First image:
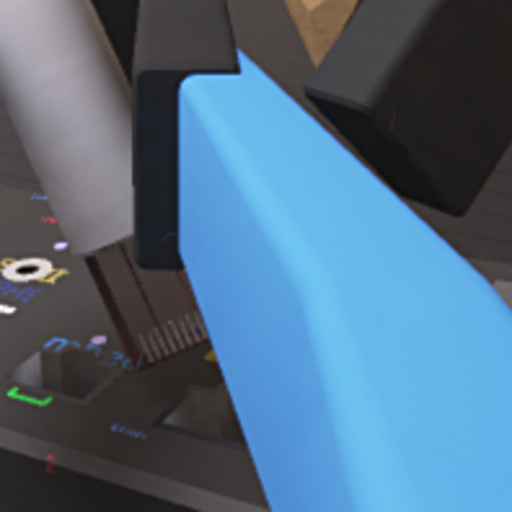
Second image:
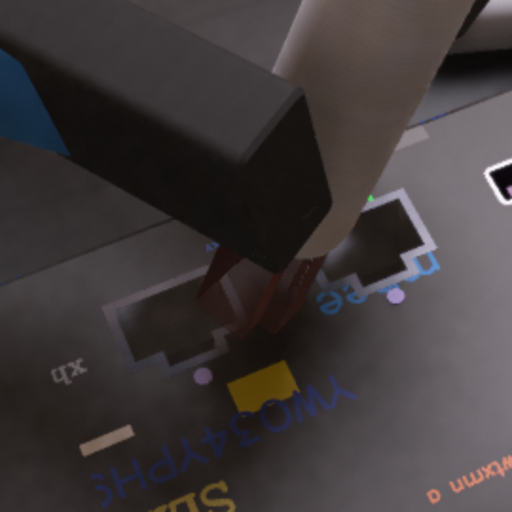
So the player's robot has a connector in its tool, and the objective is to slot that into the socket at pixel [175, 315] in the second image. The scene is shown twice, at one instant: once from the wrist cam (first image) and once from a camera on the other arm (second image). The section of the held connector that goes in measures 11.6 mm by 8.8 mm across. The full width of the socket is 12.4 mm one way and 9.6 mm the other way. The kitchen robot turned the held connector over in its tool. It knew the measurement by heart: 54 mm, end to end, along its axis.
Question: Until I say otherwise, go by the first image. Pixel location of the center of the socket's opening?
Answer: [225, 418]
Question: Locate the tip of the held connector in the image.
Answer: [182, 345]
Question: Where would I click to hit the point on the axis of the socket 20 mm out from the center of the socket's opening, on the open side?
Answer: [212, 256]
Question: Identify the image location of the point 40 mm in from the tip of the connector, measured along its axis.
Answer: [43, 42]
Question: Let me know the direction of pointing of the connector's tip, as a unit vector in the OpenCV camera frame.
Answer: [0.42, 0.91, -0.01]
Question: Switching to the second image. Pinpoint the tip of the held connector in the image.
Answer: [246, 294]
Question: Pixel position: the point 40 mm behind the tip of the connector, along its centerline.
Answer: [372, 34]
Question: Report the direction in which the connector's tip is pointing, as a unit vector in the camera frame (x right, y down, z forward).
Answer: [-0.38, 0.64, 0.67]
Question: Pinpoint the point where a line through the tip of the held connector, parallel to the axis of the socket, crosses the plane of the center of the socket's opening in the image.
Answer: [250, 318]
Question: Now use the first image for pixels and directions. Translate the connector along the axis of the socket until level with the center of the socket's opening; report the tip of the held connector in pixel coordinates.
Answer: [185, 386]
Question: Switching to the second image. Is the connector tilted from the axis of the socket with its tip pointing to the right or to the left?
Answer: Left
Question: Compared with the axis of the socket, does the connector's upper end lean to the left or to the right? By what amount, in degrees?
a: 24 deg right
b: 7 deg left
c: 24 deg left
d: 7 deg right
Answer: a
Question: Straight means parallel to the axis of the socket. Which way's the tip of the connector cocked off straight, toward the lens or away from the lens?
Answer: Toward
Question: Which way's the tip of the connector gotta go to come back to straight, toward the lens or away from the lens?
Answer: Away
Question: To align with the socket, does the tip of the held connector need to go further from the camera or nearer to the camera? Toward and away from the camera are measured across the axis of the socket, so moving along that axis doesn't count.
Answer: Further
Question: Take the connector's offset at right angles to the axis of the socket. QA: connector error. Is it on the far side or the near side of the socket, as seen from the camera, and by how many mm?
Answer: Near side, 3 mm
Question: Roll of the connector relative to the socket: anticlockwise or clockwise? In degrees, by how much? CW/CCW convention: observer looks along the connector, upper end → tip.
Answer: Anticlockwise, 31 deg
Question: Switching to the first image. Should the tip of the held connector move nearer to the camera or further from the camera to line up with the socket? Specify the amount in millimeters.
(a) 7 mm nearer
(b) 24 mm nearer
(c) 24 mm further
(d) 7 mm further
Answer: a
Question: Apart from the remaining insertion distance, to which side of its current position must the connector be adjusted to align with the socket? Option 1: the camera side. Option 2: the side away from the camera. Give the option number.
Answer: 1
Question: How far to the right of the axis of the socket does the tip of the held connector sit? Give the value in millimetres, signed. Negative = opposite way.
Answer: -4
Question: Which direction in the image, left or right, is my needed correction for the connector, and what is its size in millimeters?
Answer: Right, 4 mm
